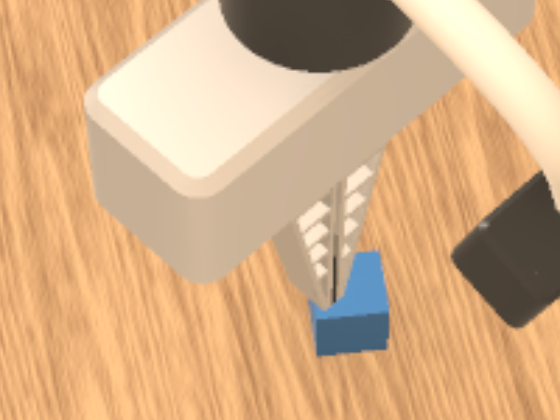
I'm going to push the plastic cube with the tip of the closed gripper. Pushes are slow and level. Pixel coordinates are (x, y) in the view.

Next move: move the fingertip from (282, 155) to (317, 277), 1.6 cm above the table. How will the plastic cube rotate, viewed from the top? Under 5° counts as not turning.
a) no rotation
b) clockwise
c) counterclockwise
c

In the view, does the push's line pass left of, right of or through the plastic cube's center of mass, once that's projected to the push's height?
Left of it

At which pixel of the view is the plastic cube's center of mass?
(347, 303)

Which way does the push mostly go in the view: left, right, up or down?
down
